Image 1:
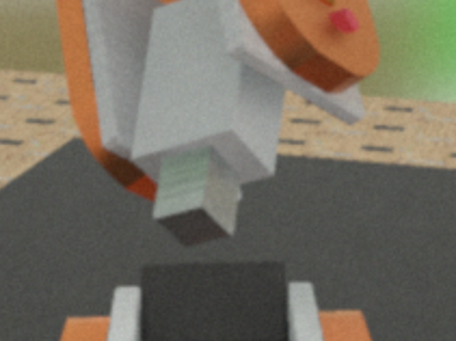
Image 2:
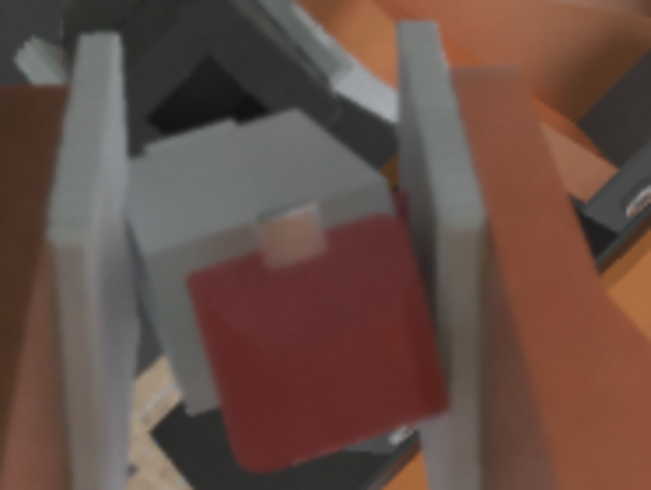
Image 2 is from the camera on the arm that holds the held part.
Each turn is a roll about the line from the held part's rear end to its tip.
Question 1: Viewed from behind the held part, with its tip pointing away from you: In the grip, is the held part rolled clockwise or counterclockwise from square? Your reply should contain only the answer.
Counterclockwise

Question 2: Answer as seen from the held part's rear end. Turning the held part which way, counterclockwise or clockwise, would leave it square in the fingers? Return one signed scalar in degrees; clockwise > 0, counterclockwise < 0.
12.7
